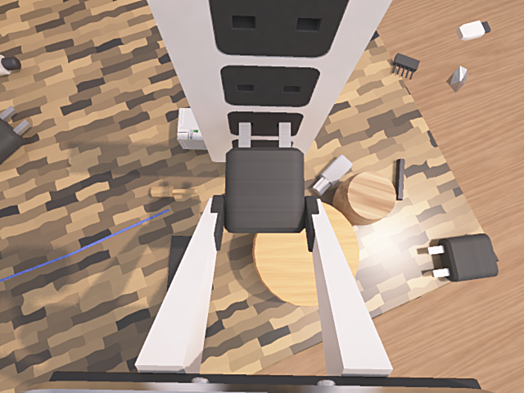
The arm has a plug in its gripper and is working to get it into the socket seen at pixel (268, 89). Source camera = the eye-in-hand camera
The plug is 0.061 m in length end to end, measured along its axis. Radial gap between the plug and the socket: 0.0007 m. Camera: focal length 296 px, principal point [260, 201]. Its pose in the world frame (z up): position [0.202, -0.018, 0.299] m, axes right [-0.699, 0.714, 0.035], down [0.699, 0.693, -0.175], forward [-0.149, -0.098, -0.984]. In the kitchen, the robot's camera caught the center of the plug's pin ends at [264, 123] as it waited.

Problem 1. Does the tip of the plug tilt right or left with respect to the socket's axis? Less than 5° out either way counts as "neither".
neither
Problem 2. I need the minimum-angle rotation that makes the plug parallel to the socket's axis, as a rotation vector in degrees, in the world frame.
[2, -2, 0]
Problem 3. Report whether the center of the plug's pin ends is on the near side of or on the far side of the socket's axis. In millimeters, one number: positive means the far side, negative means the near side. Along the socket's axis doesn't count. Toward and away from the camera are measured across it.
24.9
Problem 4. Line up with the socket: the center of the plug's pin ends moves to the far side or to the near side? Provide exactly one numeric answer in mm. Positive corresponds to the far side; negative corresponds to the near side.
-24.9
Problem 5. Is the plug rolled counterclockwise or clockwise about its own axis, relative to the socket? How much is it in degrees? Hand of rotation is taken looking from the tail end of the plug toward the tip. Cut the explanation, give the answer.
3° counterclockwise
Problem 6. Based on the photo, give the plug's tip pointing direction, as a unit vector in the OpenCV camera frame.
[0.00, -0.99, 0.12]
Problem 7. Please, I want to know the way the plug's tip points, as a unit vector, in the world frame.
[-0.72, -0.70, 0.05]
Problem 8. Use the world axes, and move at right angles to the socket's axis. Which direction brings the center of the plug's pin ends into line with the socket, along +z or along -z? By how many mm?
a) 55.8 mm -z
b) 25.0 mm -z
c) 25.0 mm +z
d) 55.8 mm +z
c
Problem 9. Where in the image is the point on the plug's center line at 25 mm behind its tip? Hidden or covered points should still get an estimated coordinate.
[264, 167]
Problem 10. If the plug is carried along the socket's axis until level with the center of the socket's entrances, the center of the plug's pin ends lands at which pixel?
[264, 113]
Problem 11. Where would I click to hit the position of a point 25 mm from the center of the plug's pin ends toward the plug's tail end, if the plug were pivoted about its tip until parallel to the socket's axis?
[264, 166]
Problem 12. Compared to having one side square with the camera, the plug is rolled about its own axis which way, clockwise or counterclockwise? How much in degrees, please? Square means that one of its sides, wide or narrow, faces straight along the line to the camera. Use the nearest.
0°
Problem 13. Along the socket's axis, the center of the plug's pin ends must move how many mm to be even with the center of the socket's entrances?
5.8 mm
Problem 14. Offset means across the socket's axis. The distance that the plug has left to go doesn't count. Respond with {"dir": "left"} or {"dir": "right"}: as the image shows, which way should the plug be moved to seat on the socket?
{"dir": "right"}
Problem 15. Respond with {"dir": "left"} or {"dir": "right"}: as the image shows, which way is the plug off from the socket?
{"dir": "left"}
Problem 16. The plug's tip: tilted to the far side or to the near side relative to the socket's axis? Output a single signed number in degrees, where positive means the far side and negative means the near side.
-3
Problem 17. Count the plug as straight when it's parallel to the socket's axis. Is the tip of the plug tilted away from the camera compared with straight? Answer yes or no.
no
